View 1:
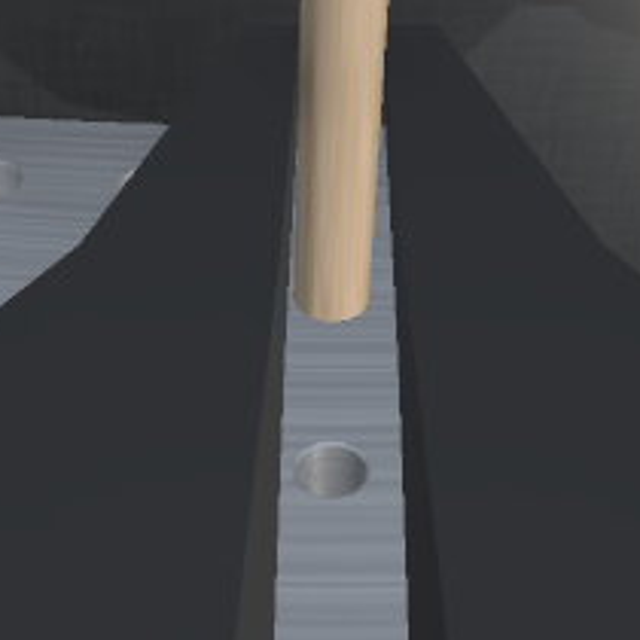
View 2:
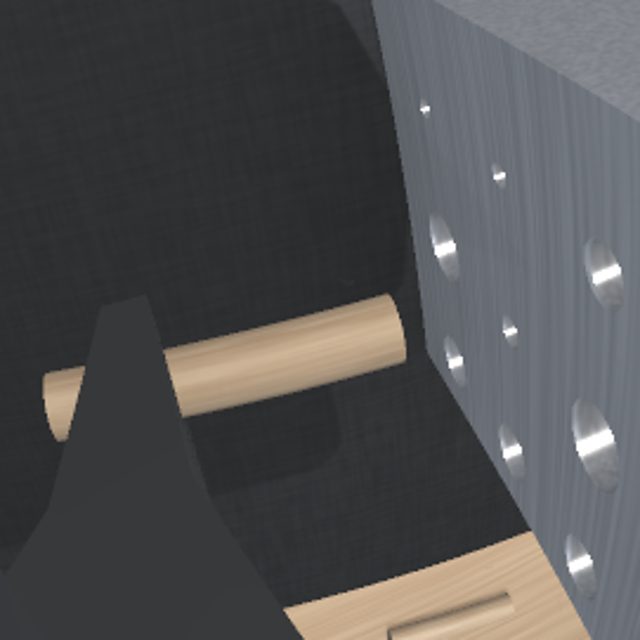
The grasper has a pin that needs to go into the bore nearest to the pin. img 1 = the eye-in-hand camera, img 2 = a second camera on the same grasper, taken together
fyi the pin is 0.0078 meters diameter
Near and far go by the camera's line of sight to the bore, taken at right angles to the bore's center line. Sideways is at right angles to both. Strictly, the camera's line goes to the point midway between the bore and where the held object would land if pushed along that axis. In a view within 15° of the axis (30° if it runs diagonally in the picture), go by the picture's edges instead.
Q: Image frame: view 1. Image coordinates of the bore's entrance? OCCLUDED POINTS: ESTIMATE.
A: (331, 469)
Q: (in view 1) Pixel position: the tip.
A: (330, 297)
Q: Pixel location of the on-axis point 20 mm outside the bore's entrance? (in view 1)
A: (330, 351)
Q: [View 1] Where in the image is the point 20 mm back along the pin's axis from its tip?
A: (338, 138)
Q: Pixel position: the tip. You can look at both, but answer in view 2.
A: (395, 328)
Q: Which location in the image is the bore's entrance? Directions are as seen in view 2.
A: (603, 275)
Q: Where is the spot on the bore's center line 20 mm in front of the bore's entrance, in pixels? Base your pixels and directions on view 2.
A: (441, 339)
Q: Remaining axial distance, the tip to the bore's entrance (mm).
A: 24 mm
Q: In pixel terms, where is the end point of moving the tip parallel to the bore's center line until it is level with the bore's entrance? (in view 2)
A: (584, 256)
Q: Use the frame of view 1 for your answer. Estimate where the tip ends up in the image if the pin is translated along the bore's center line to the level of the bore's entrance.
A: (331, 441)
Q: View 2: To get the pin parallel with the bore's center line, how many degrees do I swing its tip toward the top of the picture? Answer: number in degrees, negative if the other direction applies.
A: 3
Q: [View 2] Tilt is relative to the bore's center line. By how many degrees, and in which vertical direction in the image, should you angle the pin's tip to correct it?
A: 3° up
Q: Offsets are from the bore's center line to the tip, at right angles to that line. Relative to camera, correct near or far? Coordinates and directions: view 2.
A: Near
